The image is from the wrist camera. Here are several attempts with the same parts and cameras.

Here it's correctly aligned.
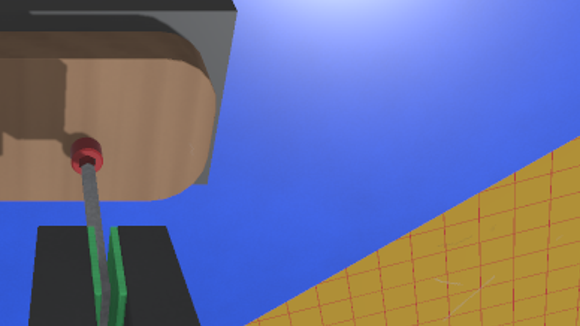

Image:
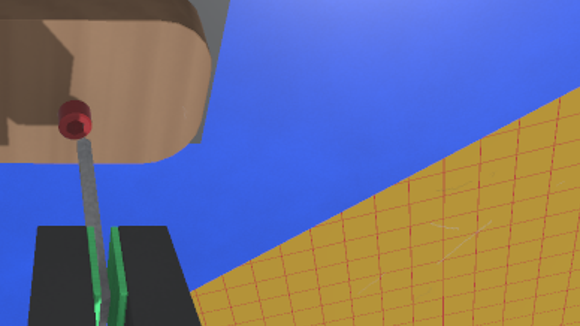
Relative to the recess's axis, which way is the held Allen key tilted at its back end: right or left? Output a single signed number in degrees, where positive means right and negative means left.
1
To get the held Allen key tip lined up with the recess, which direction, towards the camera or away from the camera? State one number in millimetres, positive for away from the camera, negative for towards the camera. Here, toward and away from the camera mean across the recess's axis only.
-2.9
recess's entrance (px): (75,127)
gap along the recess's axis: 1.6 mm

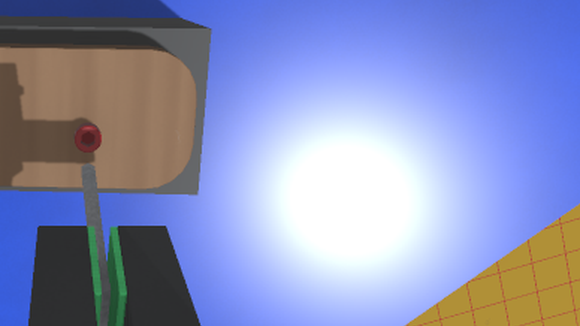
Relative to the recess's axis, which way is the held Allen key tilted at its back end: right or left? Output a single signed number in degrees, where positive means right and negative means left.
3
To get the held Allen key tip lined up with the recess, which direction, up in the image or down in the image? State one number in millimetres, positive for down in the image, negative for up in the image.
0.1
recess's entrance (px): (88,139)
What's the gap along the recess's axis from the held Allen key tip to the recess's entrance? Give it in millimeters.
Hard to tell from nearly end-on: roughly 16 to 39 mm. A look from the side would settle it.

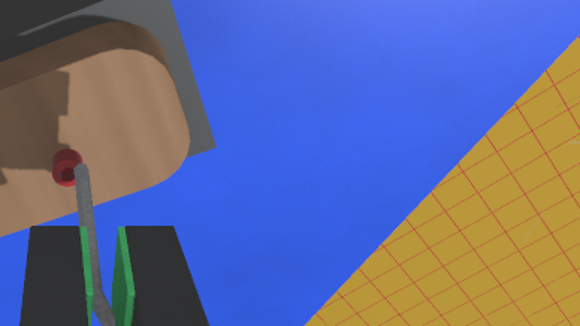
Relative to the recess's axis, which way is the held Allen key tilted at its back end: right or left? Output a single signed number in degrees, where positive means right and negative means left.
0
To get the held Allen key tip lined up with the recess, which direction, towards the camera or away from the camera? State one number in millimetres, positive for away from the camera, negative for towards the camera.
2.3
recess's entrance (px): (68,174)
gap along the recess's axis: 1.8 mm

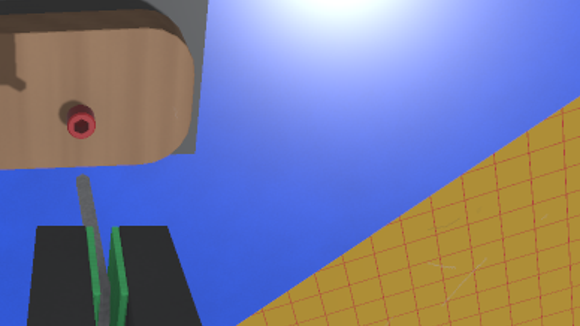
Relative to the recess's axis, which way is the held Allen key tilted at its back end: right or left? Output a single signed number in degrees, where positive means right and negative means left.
2
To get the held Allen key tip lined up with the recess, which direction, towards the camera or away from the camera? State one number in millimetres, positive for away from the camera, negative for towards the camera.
0.4
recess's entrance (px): (81,126)
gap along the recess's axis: 26.5 mm

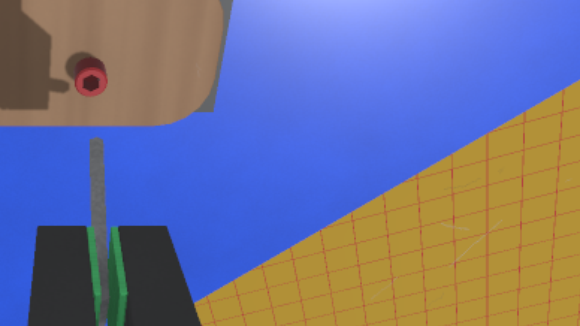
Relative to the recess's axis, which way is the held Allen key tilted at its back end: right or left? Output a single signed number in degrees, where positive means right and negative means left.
-4
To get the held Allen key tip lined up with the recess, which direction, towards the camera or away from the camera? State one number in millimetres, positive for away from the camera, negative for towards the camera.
-7.9
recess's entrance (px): (91,83)
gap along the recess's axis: 10.5 mm

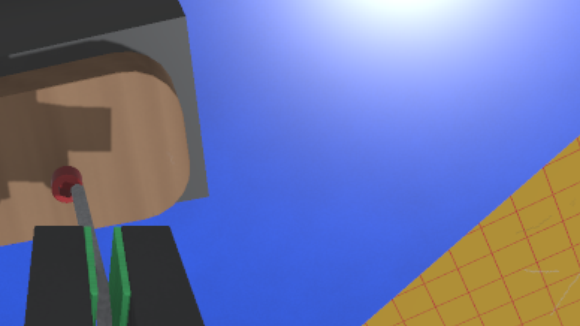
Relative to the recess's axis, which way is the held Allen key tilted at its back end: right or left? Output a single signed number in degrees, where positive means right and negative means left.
4
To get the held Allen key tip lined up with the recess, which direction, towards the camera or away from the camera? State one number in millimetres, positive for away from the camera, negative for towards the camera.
0.3
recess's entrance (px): (67,189)
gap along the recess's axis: 0.8 mm

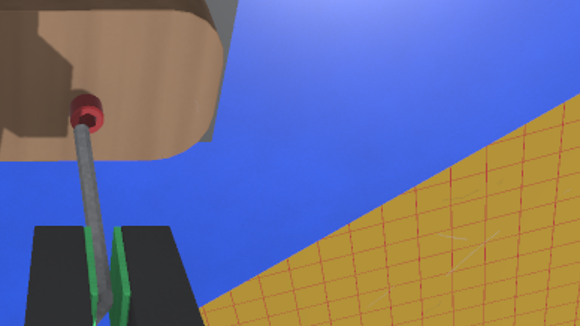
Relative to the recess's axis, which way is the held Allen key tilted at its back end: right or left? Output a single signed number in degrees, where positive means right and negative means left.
1
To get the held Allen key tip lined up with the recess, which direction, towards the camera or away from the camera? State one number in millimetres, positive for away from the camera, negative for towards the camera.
-0.1
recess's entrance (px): (87,121)
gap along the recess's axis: 2.0 mm
